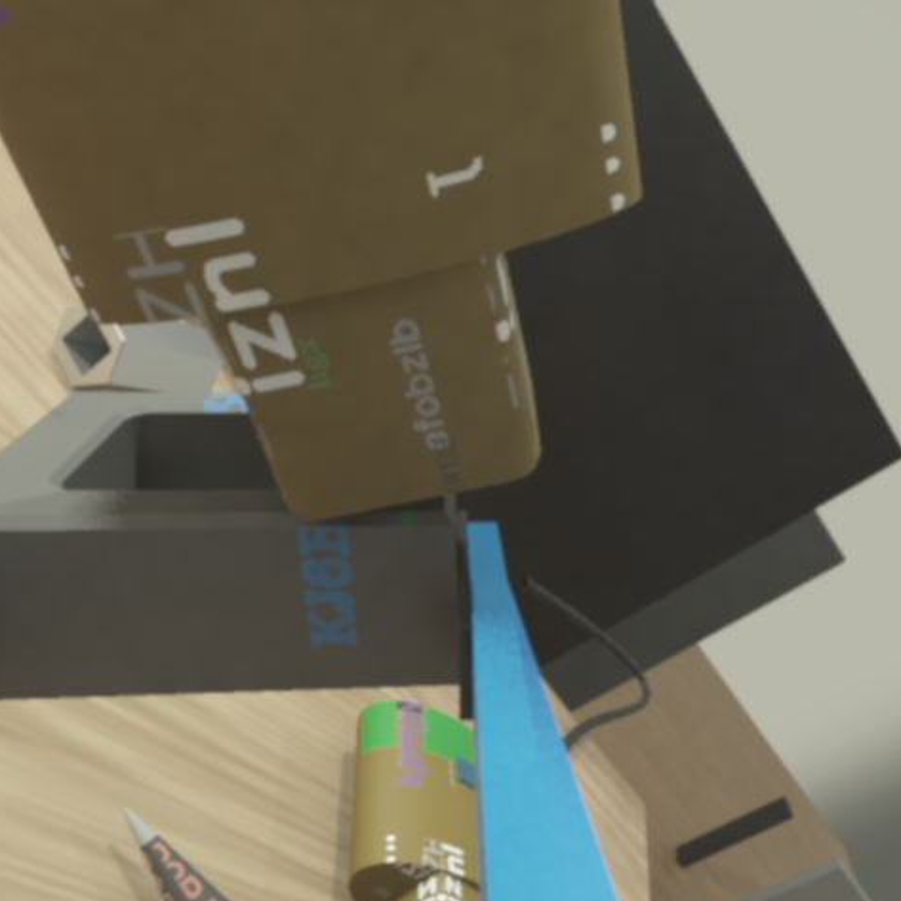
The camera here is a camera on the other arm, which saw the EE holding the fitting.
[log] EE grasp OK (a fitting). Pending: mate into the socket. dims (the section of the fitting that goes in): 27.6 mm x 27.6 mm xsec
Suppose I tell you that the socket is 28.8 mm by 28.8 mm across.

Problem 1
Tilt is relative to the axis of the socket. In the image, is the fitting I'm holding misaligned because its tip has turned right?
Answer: Yes
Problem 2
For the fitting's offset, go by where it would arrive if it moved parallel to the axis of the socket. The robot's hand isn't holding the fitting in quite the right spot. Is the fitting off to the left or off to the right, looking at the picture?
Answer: It's off to the right.
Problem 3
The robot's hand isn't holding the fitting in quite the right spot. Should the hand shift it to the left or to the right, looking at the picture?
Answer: It should shift it to the left.
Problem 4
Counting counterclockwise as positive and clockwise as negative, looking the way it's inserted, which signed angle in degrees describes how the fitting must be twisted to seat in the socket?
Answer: 3°
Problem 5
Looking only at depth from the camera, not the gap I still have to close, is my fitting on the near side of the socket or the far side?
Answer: It's on the near side.
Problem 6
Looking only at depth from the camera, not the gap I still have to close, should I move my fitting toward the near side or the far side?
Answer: Toward the far side.
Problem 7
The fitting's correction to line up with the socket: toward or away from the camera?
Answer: Away
